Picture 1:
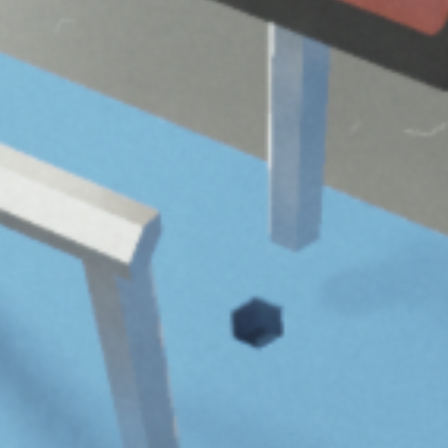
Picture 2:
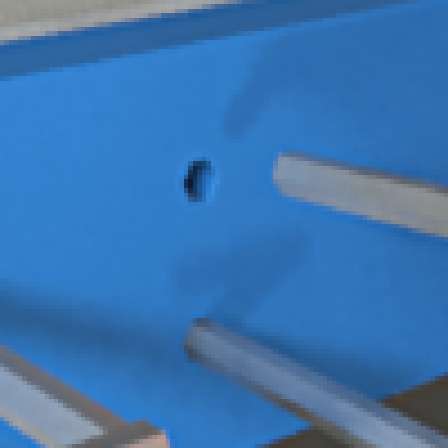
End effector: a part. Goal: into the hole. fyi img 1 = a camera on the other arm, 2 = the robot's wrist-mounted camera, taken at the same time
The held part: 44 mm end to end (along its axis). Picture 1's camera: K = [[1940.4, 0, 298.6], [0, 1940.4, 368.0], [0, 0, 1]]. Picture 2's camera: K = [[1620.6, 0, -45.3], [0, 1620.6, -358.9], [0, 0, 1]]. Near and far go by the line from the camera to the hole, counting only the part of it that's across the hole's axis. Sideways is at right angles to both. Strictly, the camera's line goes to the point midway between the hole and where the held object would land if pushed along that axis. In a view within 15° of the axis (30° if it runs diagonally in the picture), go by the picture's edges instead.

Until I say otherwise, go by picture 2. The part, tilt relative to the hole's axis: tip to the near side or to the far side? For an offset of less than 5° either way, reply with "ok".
ok
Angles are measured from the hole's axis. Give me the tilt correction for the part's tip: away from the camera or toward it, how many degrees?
Toward the camera, 3°
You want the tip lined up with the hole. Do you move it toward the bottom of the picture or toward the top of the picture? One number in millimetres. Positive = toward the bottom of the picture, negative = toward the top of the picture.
4
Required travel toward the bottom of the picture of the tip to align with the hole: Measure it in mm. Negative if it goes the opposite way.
4
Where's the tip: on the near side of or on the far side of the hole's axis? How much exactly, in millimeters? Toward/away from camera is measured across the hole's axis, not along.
0 mm
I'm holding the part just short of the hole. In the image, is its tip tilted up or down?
Down
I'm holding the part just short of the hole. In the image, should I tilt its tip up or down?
Up
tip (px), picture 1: [293, 230]
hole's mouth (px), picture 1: [257, 323]
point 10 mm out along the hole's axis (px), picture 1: [254, 256]
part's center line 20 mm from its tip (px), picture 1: [299, 40]
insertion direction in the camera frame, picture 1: [0.01, 0.44, 0.90]
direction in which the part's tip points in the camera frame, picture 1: [-0.02, 0.52, 0.85]
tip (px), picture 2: [286, 171]
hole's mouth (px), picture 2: [200, 180]
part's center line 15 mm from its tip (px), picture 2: [415, 203]
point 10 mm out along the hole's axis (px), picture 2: [276, 210]
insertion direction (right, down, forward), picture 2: [-0.56, 0.00, 0.83]
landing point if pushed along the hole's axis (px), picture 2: [212, 144]
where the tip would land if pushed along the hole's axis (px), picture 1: [295, 296]
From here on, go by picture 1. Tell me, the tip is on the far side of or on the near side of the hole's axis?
far side
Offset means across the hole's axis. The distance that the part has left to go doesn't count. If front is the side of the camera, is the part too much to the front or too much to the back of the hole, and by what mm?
Too much to the back, 2 mm.
